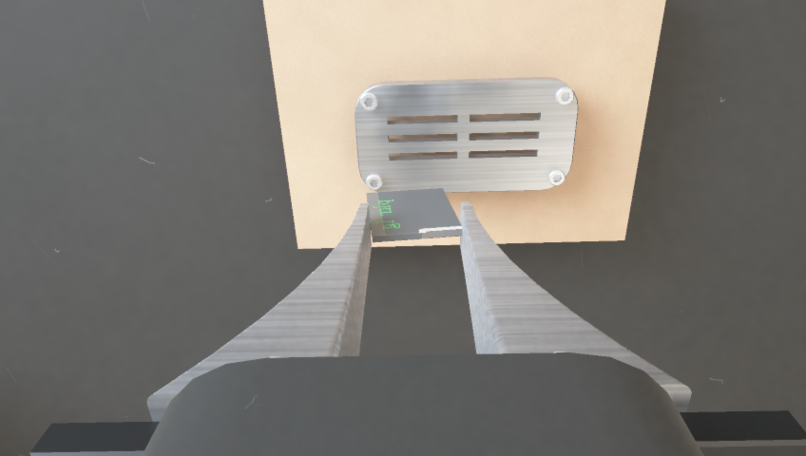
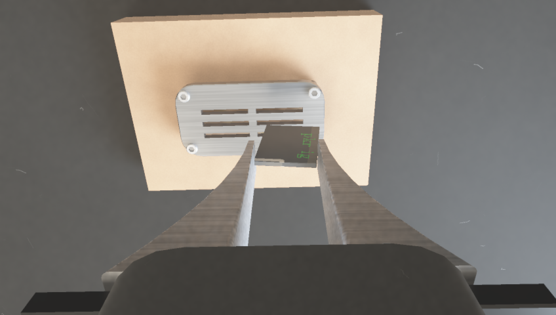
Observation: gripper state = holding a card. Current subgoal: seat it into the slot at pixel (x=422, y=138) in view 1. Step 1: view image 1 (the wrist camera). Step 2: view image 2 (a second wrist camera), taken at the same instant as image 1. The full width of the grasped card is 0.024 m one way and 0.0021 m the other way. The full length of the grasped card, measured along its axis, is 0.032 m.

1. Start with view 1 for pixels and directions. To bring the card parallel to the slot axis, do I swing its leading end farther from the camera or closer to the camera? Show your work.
If it were straight, the card would be seen about 24° from end-on
It's seen about 21° from end-on
Its back end leans 24 - 21 = 3° closer to the camera, so its leading end points farther from the camera
=> closer

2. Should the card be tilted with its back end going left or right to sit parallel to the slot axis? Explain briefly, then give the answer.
Leading end at (404, 193)
30 mm back along its center line: (417, 232)
If it were straight, that would be at (403, 238)
The difference has a component of 13.7 px right
At about 3.77 px/mm, that's 13.7 / 3.77 = 3.6 mm
Its back end leans asin(3.6 / 30) = 7° that way, so its leading end points left
=> left

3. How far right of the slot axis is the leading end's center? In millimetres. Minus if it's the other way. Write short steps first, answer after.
Leading end at (404, 193), slot at (422, 138)
Gap along the axis ≈ 28.2 mm
Pushed straight in, it lands at (405, 161)
Its miss has a component of 17.9 px left
Scale that way ≈ 2.81 px/mm
Offset = 17.9 / 2.81 = 6.4 mm
=> -6.4

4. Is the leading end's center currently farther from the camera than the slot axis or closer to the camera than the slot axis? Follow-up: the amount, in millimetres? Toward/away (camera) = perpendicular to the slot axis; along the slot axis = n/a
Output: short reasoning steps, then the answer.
View 1: leading end at (404, 193), slot at (422, 138)
View 2: leading end at (293, 127), slot at (279, 122)
Let g be the gap along the axis, d the offset away from view 1's camera, and s the offset to the right in view 1
s ≈ -6.4 mm
In view 1 it looks 16.6 mm out along the axis: 0.31 g + 0.95 d + 0.05 s = 16.6
In view 2 it looks 2.3 mm out along the axis: 0.37 g - 0.93 d + 0.04 s = 2.3
Solving: g = 28.4 mm, d = 8.5 mm
=> 8.5 mm farther
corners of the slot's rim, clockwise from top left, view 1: (387, 135), (457, 133), (457, 140), (388, 142)
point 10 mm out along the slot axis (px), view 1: (423, 147)
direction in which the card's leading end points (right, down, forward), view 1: [-0.12, -0.41, 0.90]
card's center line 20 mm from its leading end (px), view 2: (288, 149)
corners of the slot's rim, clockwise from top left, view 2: (256, 120), (303, 119), (303, 124), (256, 125)
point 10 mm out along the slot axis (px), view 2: (279, 129)
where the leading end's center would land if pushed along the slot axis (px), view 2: (291, 106)

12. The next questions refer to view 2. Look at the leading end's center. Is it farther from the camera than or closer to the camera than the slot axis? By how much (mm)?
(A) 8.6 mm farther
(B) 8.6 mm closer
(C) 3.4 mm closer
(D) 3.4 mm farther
B

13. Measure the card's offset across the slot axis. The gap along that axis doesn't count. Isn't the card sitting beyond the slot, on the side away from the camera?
No
